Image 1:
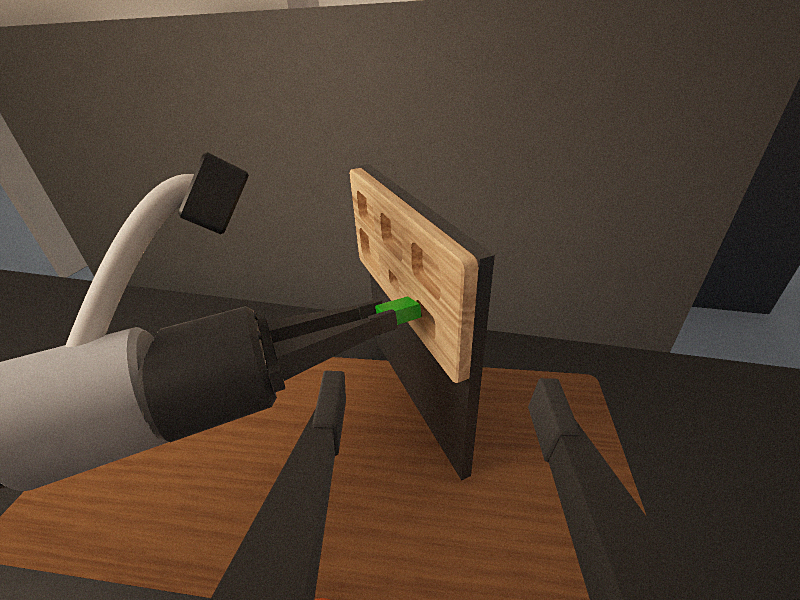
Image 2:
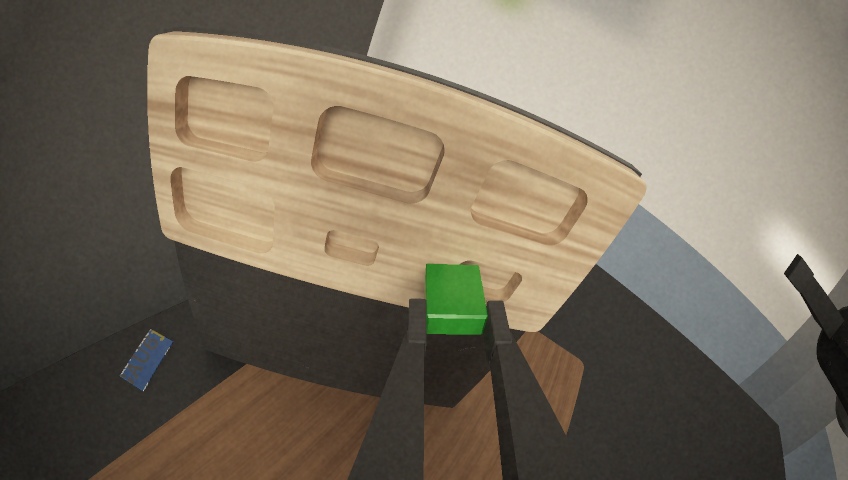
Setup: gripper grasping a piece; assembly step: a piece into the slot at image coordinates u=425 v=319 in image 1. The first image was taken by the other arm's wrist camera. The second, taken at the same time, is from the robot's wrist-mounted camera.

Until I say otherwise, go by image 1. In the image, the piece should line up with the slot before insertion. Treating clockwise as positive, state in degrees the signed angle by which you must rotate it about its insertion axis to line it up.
+16°
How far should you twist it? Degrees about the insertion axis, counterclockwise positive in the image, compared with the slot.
-16
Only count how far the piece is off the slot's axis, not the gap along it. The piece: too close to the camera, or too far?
Too far
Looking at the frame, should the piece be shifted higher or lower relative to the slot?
Lower
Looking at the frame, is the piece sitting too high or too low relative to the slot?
Too high
